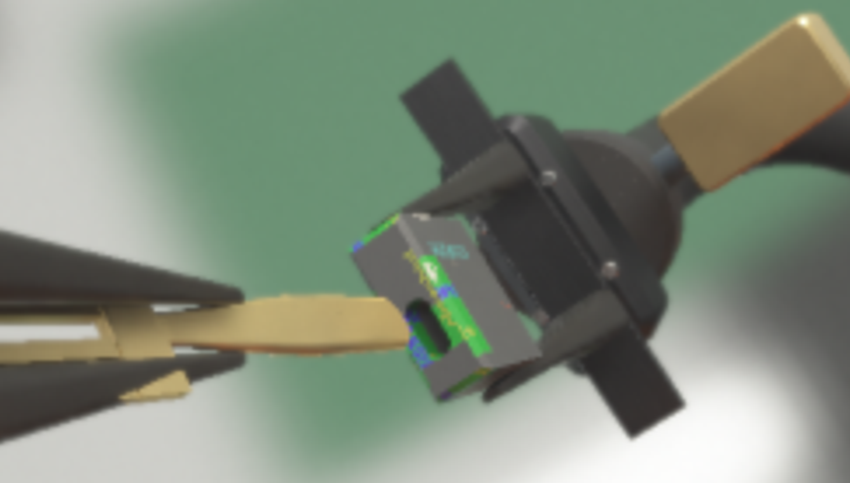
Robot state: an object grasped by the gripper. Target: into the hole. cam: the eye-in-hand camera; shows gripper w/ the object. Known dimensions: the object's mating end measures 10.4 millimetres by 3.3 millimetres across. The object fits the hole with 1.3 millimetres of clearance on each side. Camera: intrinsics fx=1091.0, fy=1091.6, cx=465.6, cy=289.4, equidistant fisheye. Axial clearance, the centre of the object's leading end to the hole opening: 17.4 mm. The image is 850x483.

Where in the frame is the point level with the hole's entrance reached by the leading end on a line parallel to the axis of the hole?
(435, 319)
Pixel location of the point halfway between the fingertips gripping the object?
(231, 327)
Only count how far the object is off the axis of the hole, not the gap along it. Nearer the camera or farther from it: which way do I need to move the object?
Farther from it.
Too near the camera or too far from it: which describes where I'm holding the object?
Too near the camera.
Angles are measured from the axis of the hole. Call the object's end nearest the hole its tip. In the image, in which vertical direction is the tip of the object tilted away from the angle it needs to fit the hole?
Down
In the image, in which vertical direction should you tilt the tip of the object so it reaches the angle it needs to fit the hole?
Up
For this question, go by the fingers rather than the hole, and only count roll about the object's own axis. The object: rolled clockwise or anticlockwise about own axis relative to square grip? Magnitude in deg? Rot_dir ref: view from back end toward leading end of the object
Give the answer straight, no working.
Anticlockwise, 28.8 degrees
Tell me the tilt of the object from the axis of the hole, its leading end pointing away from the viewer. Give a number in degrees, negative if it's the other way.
-1.1
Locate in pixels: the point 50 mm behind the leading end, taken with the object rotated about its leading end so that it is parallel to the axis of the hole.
(258, 338)
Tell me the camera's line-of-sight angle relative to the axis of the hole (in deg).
22.4 degrees
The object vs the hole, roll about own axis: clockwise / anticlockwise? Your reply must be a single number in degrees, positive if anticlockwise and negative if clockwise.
-1.2
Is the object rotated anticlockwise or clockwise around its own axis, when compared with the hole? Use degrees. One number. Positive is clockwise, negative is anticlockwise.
+1.2
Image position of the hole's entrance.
(427, 328)
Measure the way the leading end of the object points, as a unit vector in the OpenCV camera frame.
[0.37, 0.02, 0.93]
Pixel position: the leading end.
(400, 323)
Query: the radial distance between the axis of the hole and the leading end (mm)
2.4 mm
